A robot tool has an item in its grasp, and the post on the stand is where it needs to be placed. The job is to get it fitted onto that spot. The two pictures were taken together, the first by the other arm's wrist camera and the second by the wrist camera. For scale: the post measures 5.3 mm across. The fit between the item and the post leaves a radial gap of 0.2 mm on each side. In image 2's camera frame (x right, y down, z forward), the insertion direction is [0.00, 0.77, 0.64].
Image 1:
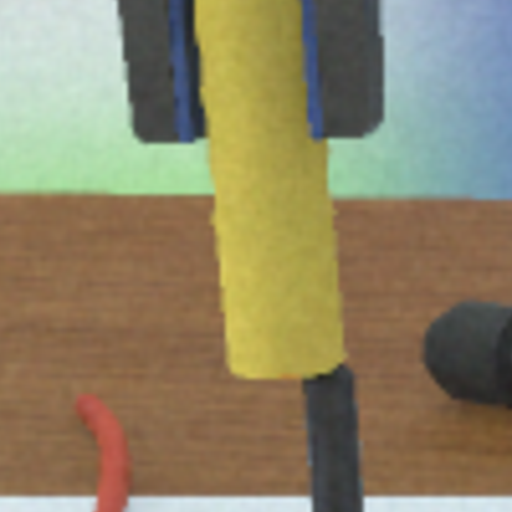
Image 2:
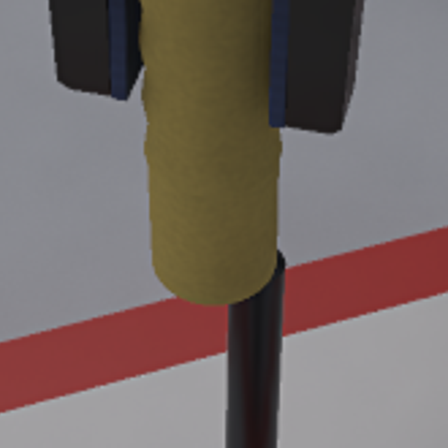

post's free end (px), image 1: (328, 365)
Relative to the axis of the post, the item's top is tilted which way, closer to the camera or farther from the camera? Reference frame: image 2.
closer
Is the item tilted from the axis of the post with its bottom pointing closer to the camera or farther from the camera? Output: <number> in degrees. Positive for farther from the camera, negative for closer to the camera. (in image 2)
3
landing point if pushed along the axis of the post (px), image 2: (214, 261)
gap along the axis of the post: 0.4 mm
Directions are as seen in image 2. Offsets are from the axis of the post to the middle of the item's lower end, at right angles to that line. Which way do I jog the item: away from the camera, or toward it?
away
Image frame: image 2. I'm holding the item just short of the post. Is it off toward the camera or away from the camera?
It's off toward the camera.
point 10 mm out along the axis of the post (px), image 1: (321, 266)
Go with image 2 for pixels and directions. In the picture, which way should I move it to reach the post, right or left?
right
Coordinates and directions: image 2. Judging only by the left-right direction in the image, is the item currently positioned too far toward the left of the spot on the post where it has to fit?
Yes
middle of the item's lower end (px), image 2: (214, 258)
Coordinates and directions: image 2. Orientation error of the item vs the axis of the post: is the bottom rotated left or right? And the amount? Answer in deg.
1 deg right
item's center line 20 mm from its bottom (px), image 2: (212, 104)
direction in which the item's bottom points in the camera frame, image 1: [0.08, 0.97, 0.25]
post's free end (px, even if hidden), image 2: (257, 254)
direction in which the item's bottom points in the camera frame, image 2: [0.02, 0.74, 0.68]
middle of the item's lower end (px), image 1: (287, 365)
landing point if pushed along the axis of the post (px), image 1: (287, 369)
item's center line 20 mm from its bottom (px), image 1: (269, 168)
